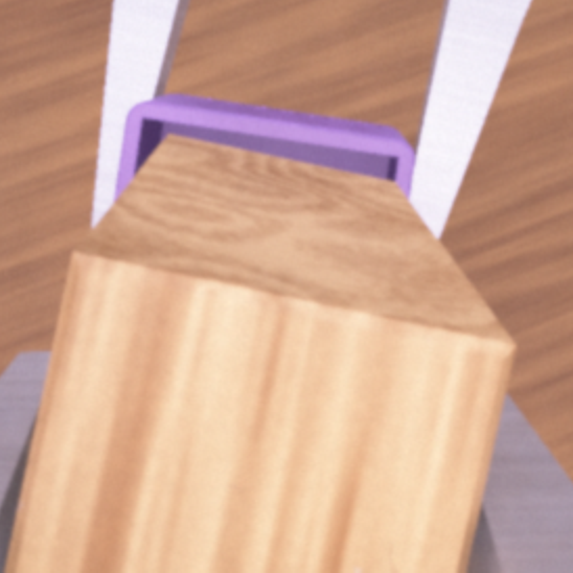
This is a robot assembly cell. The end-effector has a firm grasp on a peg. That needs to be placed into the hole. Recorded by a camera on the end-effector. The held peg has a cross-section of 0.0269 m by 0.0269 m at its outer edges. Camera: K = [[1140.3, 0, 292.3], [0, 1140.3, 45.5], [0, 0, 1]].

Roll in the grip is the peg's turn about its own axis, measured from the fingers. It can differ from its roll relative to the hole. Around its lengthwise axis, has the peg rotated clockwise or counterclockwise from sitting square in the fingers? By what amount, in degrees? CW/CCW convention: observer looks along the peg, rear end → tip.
clockwise, 12 degrees
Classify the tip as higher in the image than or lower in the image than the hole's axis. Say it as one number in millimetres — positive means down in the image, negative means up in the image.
0.2
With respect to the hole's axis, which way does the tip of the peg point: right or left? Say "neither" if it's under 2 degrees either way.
left
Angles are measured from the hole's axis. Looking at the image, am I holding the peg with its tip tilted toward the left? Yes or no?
Yes
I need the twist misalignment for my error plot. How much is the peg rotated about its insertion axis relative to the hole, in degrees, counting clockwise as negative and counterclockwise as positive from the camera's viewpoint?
-4°
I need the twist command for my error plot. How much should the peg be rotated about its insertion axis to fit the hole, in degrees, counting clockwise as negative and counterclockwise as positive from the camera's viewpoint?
4°
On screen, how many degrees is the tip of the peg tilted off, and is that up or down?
2°, up
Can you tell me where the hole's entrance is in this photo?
(250, 265)
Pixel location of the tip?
(258, 269)
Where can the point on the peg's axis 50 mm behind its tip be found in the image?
(251, 425)
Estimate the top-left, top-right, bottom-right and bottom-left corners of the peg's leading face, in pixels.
(174, 140), (387, 186), (341, 396), (129, 352)
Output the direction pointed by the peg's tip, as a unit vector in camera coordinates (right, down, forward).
[-0.02, -0.03, 1.00]
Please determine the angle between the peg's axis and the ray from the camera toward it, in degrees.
13 degrees
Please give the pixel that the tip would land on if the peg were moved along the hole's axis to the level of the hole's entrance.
(259, 267)
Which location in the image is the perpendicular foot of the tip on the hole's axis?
(250, 267)
